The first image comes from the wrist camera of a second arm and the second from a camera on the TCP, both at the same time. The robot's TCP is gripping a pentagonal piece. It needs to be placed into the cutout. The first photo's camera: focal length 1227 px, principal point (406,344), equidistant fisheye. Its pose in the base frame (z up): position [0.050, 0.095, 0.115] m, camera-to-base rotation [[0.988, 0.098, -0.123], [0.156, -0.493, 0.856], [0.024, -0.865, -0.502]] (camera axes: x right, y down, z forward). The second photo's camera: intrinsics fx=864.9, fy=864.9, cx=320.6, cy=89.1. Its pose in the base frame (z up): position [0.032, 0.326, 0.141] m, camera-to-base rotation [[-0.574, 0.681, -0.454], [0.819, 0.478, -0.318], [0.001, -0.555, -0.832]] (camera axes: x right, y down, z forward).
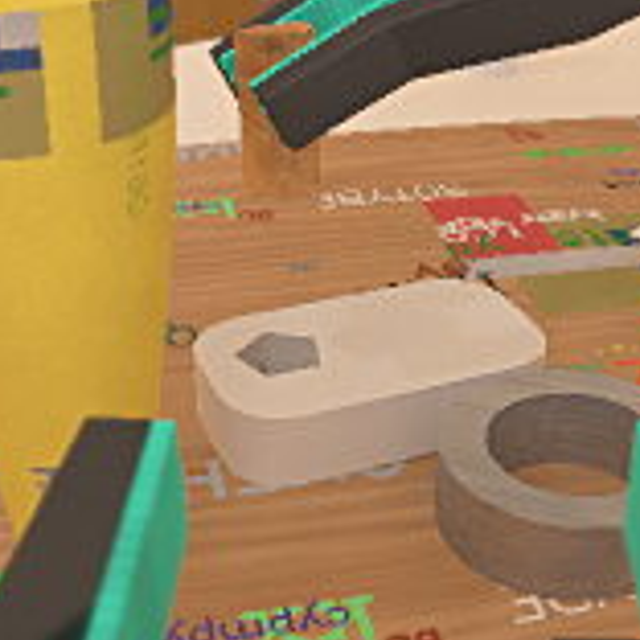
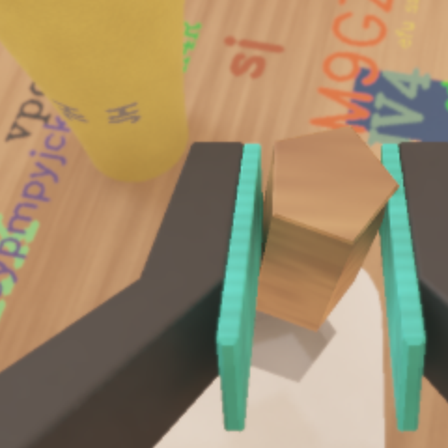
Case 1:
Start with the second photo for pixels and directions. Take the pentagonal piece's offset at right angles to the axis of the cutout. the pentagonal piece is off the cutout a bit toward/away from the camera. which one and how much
toward, 3.6 mm
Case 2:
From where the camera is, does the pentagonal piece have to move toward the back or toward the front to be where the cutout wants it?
back
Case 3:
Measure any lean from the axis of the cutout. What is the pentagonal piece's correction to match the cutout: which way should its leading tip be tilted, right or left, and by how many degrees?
Right, 8 degrees
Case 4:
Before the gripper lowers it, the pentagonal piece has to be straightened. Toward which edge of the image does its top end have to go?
Left
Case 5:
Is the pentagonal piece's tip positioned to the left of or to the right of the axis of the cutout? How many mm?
2.9 mm right
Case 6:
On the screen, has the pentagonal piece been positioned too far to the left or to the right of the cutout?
It has been positioned too far to the right.
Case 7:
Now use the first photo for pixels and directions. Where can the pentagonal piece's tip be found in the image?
(286,188)
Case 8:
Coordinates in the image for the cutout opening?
(279,353)
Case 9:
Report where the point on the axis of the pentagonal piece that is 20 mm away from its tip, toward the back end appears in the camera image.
(279,82)
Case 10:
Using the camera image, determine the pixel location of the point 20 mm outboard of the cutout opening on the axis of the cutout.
(277,260)
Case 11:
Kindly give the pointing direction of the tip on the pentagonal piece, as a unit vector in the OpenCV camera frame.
[0.03, 0.92, 0.39]
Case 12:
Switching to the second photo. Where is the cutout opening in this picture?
(284,331)
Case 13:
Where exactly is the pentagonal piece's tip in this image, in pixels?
(299,279)
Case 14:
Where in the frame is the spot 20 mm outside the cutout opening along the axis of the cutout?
(279,289)
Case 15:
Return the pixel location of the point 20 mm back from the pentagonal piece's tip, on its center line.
(318,218)
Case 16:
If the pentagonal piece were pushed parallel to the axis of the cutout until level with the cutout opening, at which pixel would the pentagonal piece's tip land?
(303,350)
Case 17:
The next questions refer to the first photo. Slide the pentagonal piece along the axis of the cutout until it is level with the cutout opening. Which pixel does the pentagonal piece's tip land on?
(289,341)
